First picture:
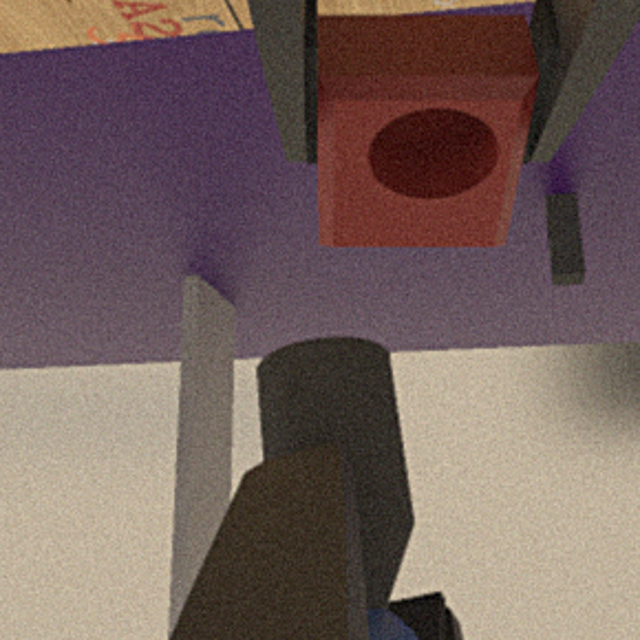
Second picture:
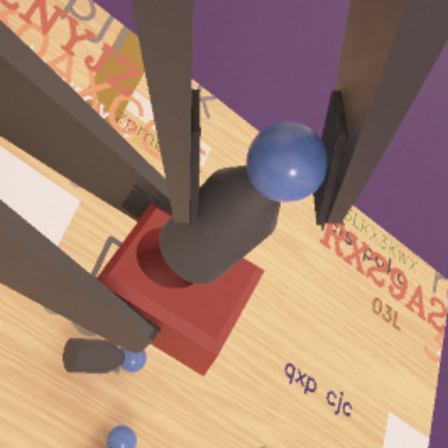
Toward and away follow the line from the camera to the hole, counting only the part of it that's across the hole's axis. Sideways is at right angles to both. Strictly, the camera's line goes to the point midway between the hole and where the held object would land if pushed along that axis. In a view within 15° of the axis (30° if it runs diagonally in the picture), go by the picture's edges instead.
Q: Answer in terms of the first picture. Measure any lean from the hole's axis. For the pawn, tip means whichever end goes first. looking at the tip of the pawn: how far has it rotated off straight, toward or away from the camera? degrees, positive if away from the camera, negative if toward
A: -14°
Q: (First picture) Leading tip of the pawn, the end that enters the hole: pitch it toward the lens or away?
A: Away
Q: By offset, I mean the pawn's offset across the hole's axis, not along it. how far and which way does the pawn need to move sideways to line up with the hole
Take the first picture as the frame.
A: 16 mm right
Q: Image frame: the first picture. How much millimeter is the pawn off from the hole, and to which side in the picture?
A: 16 mm to the left
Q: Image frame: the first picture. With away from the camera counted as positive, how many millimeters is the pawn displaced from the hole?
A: 5 mm
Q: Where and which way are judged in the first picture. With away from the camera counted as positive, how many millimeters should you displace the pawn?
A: -5 mm
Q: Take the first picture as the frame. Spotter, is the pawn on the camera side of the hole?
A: No
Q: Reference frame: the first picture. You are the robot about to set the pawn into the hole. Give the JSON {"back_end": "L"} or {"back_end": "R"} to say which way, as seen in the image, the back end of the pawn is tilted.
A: {"back_end": "R"}
